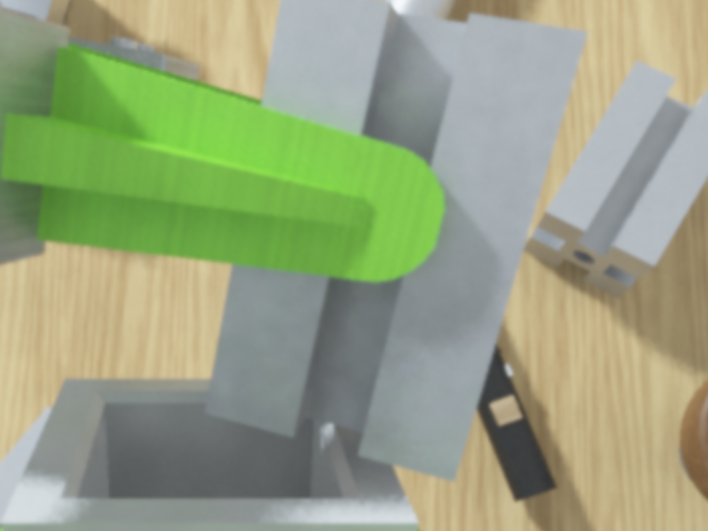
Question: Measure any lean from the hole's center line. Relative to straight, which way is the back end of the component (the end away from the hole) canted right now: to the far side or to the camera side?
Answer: Far side

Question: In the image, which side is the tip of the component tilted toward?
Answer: Left

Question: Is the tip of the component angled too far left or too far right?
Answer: Too far left

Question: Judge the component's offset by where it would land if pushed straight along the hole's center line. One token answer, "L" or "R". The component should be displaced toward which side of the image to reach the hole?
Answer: L

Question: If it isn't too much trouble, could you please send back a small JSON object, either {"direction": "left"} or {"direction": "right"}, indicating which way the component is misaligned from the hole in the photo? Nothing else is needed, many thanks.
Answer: {"direction": "right"}
